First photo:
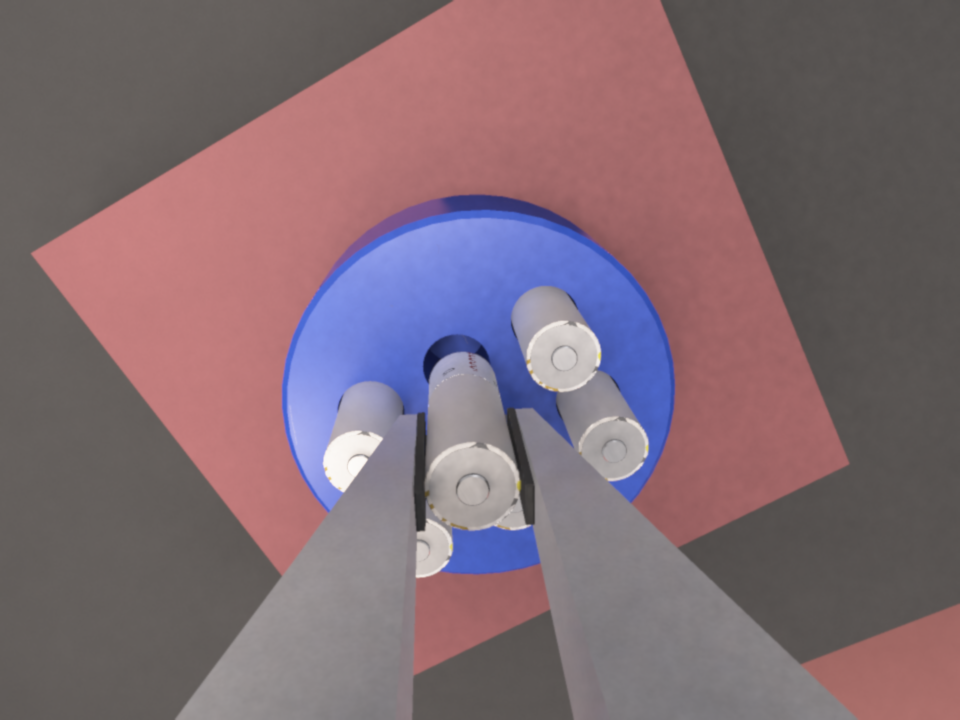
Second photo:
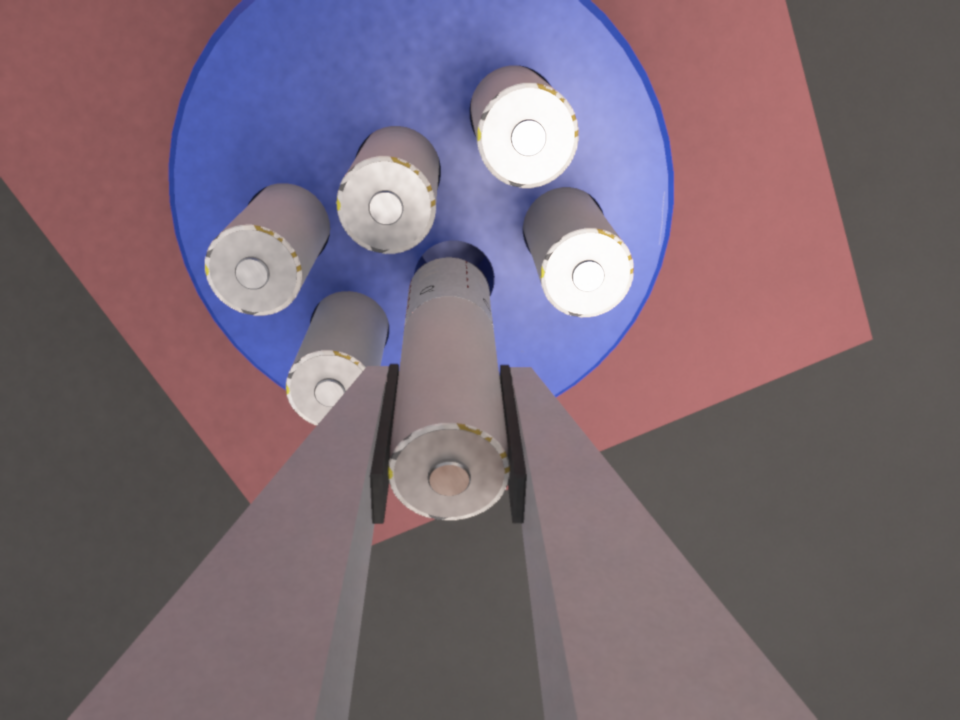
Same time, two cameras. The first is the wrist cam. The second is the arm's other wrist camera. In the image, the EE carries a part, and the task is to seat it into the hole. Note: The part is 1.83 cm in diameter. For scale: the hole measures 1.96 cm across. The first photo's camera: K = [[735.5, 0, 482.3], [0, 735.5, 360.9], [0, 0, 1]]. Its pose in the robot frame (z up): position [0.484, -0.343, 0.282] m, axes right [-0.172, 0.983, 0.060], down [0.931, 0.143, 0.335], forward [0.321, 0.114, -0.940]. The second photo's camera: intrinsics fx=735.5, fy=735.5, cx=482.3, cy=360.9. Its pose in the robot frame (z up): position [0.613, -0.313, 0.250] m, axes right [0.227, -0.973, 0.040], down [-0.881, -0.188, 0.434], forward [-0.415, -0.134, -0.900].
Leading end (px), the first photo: (462, 383)
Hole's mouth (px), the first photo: (456, 366)
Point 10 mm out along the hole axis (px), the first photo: (457, 378)
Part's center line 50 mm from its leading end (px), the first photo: (469, 456)
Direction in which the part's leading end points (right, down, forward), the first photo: [-0.05, -0.27, 0.96]
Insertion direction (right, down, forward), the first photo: [-0.06, -0.33, 0.94]
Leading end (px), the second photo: (448, 294)
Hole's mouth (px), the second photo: (454, 279)
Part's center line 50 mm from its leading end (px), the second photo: (449, 418)
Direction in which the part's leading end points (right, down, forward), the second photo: [-0.04, -0.49, 0.87]
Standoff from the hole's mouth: 12.2 mm
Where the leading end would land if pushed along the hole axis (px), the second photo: (448, 277)
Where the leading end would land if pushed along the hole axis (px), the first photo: (461, 368)

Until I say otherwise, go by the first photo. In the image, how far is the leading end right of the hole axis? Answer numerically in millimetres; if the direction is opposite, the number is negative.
1.3

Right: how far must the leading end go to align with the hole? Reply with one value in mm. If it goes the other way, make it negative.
-1.3

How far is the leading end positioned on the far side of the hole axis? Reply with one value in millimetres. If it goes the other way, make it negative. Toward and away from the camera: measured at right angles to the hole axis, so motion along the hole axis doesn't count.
0.7

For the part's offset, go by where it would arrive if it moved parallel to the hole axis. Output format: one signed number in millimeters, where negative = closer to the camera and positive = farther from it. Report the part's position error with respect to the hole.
0.7

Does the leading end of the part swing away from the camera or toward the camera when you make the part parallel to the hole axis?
Toward

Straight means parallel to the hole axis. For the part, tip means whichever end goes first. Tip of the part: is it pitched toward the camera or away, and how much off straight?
Away, 4°
